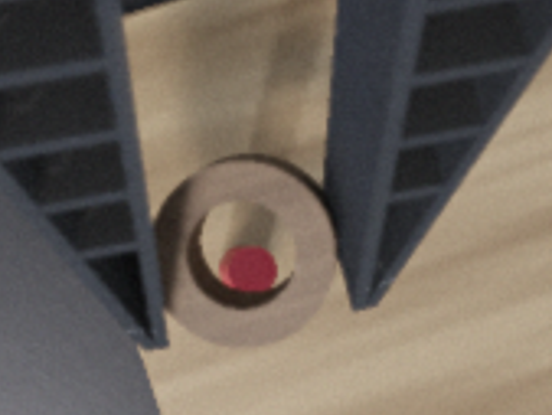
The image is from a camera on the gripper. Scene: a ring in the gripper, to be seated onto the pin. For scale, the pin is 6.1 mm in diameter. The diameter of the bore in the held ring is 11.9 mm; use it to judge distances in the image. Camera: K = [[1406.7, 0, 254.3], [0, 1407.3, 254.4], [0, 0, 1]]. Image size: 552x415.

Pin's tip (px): [253, 270]
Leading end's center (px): [252, 240]
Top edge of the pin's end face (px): [253, 246]
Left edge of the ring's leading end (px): [165, 238]
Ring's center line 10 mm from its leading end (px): [243, 253]
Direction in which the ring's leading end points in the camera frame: [0.10, -0.14, 0.98]
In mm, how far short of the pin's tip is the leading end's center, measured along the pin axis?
Hard to tell from nearly end-on: probably 3 to 22 mm. A side view would help.
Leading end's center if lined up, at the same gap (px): [259, 272]
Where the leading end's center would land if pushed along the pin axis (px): [246, 241]
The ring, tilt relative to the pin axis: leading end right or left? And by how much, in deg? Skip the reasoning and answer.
Right, 10°
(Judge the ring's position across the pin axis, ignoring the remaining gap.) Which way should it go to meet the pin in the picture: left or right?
Right
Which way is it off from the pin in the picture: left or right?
Left
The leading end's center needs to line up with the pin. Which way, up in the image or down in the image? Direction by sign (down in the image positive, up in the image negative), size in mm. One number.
+3.6
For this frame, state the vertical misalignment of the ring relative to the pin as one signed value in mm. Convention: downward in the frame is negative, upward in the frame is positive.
+3.6 mm
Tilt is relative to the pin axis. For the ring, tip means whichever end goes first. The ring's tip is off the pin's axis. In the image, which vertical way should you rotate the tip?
Down
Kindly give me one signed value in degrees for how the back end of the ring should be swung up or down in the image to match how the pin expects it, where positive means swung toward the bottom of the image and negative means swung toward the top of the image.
-8°
